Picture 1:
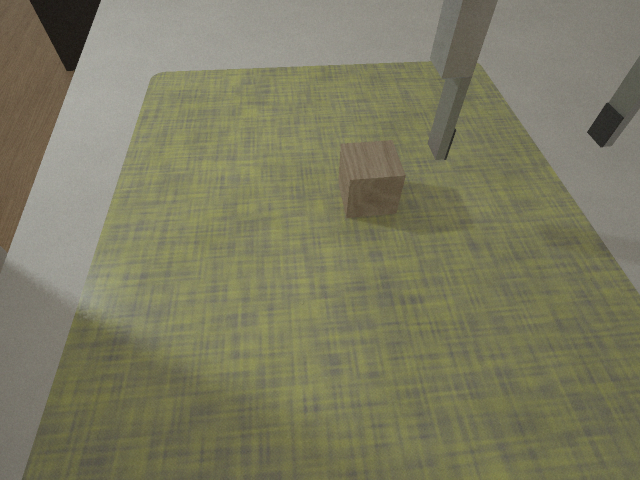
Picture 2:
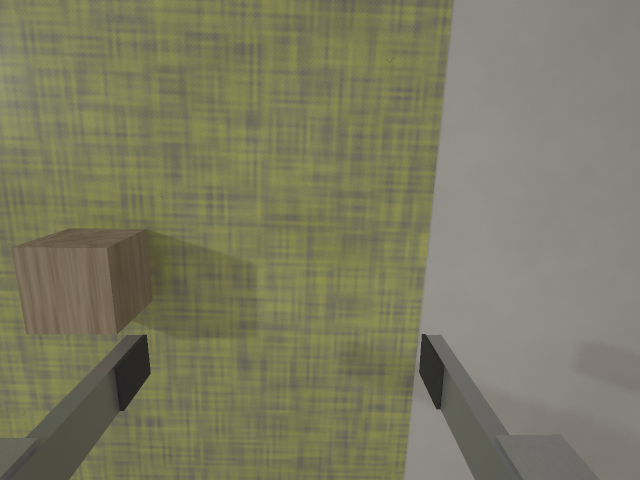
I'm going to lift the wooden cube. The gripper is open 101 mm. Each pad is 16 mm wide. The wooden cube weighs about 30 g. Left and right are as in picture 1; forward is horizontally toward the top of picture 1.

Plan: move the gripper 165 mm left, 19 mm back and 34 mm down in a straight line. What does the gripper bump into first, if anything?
The wooden cube
